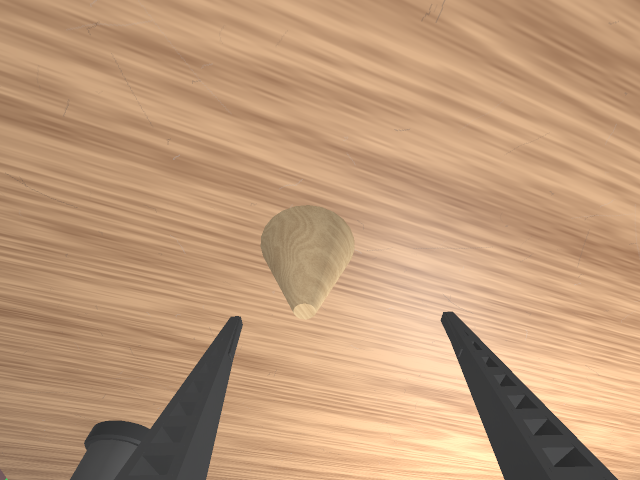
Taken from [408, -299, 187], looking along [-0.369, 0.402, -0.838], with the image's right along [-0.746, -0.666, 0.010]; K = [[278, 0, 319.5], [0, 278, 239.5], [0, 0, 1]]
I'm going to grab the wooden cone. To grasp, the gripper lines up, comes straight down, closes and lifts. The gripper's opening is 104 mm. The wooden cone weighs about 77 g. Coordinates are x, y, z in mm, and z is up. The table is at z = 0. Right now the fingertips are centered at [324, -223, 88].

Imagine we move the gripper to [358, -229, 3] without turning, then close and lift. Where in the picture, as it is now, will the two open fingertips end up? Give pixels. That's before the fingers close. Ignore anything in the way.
[232, 202] and [375, 198]

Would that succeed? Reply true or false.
false

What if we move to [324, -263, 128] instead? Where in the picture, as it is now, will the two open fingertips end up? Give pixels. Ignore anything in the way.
[280, 351] and [581, 344]

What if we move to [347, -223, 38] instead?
[229, 241] and [390, 238]

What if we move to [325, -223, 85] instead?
[241, 313] and [437, 309]

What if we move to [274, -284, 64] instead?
[384, 271] and [566, 267]

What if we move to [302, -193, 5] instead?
[266, 272] and [389, 269]

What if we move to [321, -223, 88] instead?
[245, 322] and [444, 318]

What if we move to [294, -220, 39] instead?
[291, 286] and [436, 282]
